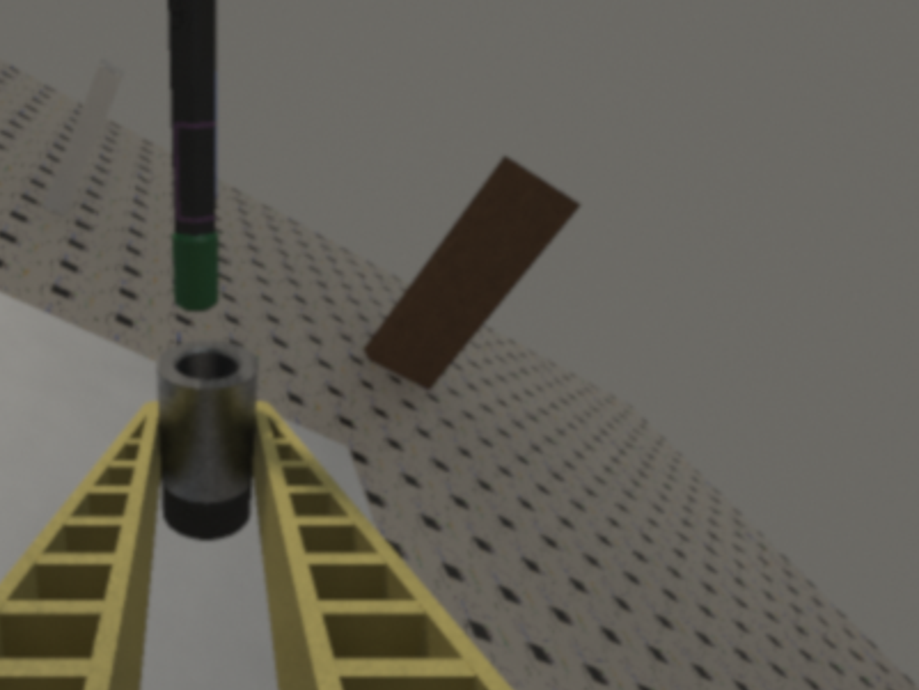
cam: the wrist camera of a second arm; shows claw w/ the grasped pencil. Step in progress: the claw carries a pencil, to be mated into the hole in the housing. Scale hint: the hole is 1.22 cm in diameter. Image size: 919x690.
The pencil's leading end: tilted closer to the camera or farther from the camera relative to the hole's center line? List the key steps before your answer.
If it were straight, the pencil would be seen about 67° from end-on
It's seen about 69° from end-on
Its back end leans 69 - 67 = 2° farther from the camera, so its leading end points closer to the camera
Answer: closer
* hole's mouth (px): (207, 363)
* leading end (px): (196, 305)
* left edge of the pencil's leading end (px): (179, 306)
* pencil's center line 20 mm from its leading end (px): (194, 194)
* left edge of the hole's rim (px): (176, 363)
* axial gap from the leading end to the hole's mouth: 11.5 mm
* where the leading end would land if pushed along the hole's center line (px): (196, 361)
